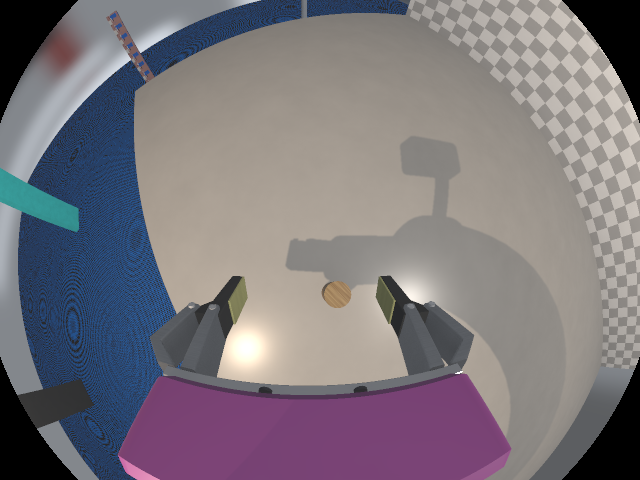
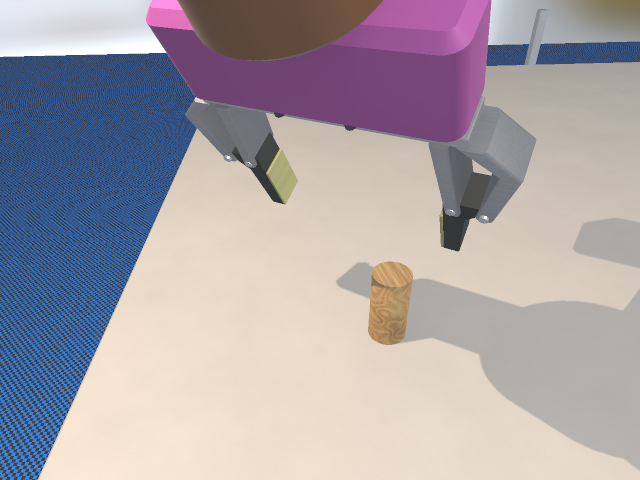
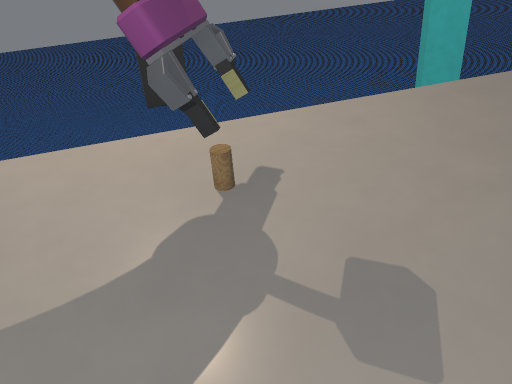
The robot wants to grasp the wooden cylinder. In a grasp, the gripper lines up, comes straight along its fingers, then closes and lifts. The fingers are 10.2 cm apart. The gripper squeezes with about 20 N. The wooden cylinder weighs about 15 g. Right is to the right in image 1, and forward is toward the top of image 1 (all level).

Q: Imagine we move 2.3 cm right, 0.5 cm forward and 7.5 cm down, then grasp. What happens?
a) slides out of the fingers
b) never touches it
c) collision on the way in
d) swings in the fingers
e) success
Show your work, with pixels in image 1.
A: Open fingertips: (286, 282) and (376, 281)
Their height above the table: 1.0 cm
Way in: clear.
The fingers overlap it by 4.7 cm from their tips.
Width at the pads: 2.4 cm
Once gripped, the pads press on it head-on.
Weight: about 15 g
Center of mass: (334, 293)
The pads can hold that.
Answer: e

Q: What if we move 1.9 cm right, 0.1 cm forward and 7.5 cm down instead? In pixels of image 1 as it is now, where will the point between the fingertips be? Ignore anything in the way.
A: (328, 286)

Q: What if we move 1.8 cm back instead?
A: (311, 312)

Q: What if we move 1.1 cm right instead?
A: (325, 288)

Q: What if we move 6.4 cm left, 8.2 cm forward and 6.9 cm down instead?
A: (256, 214)
